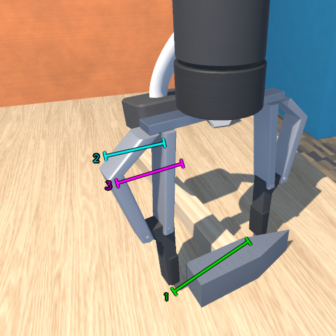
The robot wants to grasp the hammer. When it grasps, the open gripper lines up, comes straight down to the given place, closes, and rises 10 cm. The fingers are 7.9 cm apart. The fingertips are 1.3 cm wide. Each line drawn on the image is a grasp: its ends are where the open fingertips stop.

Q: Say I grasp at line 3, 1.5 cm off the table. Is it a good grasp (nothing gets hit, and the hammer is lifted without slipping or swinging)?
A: No.
